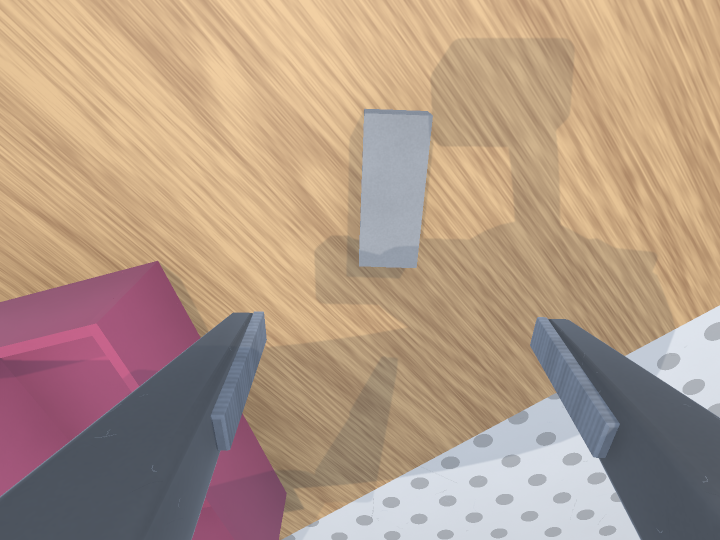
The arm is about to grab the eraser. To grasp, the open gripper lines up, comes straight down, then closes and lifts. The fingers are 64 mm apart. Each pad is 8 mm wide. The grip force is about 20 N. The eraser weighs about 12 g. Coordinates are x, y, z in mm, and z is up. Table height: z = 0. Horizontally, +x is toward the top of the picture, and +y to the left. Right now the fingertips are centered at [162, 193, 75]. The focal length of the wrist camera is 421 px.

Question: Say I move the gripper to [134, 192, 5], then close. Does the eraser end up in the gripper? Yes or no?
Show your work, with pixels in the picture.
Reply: Open fingertips: [308, 282] and [461, 285]
Their height above the table: 5 mm
Way in: clear.
Between the pads: nothing. They close 7 mm to the side of it.
Answer: No
